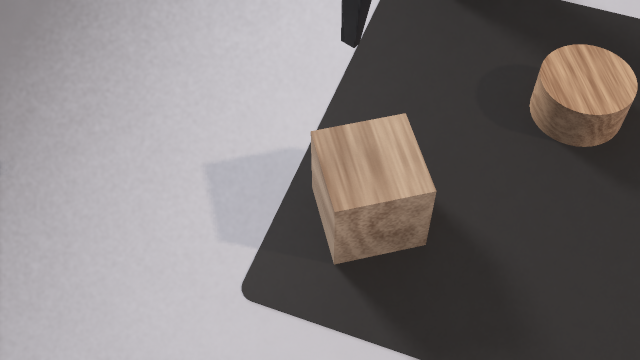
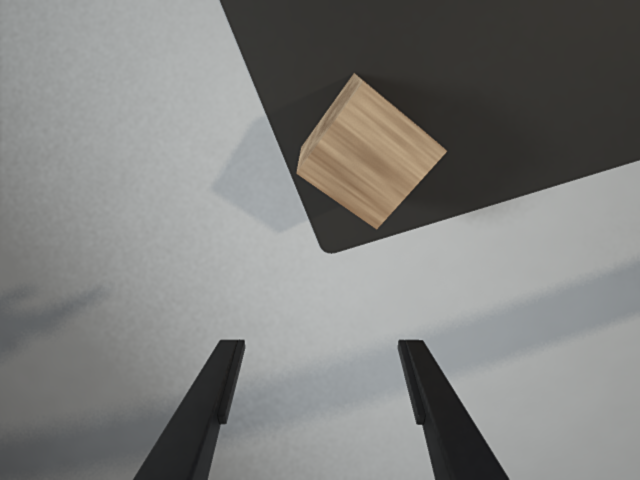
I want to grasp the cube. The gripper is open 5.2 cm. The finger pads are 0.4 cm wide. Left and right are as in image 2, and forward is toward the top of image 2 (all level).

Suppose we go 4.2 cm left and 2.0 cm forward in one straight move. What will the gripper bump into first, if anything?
Nothing
